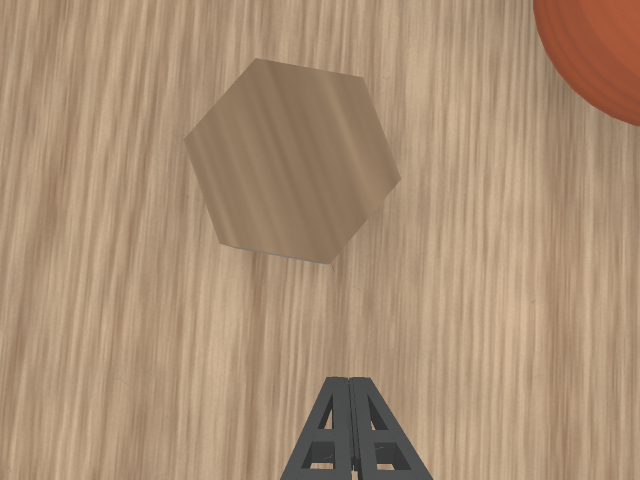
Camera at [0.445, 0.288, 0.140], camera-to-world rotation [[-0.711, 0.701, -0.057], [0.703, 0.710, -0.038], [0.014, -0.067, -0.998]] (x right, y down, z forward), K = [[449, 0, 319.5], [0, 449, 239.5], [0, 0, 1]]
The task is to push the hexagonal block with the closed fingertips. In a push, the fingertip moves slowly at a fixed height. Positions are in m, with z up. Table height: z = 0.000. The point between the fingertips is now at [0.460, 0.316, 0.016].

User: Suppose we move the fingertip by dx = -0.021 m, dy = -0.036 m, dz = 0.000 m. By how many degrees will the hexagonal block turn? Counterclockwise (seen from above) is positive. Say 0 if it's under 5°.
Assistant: 0

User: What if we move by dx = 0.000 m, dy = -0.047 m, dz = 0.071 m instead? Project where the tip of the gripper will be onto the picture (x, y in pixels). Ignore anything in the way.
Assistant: [112, 248]
